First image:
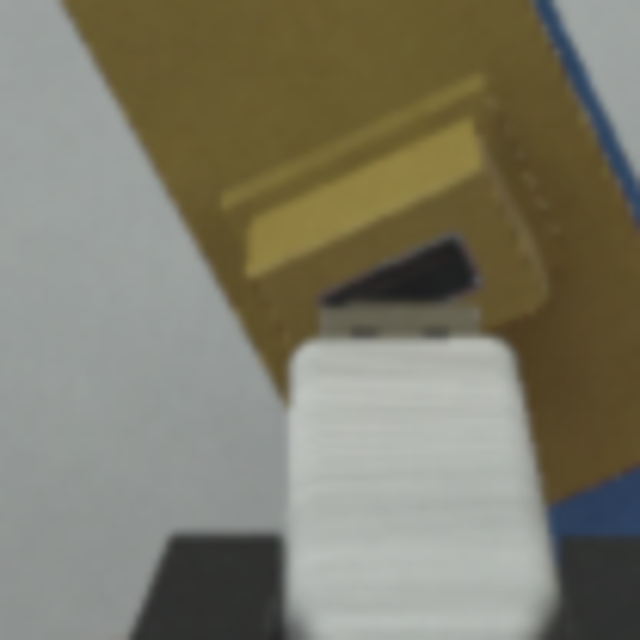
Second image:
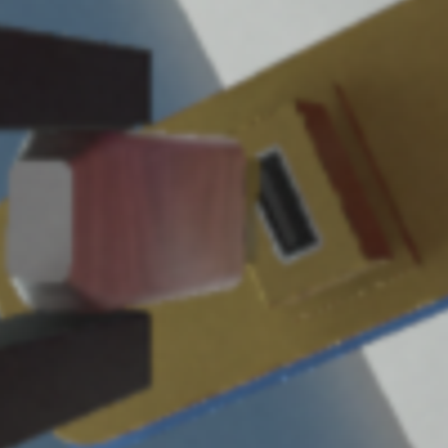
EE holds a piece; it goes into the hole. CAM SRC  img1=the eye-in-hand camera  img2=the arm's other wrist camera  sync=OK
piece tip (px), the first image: (397, 331)
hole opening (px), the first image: (400, 291)
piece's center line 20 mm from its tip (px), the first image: (407, 445)
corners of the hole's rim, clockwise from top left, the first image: (319, 297), (455, 235), (480, 284), (346, 346)
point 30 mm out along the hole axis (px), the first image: (414, 452)
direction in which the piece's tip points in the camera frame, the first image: [-0.04, -0.34, 0.94]
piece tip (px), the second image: (239, 210)
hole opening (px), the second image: (280, 204)
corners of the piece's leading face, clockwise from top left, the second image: (222, 157), (259, 157), (258, 264), (220, 262)
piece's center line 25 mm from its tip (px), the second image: (160, 214)
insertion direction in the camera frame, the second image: [0.41, 0.04, 0.91]
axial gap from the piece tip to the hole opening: 0.0115 m
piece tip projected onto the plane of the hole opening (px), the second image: (270, 208)
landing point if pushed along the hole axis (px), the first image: (393, 276)
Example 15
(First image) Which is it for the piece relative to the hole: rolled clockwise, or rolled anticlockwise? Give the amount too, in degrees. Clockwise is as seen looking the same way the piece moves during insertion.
26° clockwise
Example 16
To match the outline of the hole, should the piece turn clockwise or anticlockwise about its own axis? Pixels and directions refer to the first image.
anticlockwise
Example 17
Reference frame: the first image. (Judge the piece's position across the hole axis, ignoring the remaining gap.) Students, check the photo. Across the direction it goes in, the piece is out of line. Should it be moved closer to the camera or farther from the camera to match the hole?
Farther
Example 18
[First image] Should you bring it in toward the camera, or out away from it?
Out away from it
